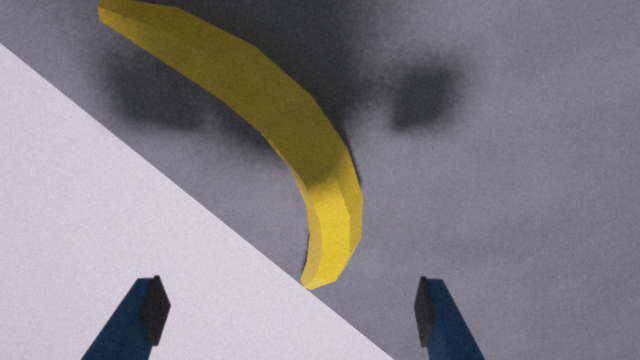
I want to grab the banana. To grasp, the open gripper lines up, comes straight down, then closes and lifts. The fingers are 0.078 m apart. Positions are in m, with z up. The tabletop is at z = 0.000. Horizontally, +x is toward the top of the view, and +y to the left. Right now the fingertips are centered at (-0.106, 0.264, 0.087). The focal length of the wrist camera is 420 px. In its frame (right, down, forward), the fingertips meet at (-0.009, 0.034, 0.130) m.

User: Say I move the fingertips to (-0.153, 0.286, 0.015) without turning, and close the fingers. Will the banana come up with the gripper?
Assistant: No.

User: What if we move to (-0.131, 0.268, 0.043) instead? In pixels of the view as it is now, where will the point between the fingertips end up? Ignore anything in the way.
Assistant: (291, 239)

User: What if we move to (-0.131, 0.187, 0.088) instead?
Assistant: (516, 338)

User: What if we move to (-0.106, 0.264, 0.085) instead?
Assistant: (291, 286)

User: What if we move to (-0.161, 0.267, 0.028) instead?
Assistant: (297, 259)
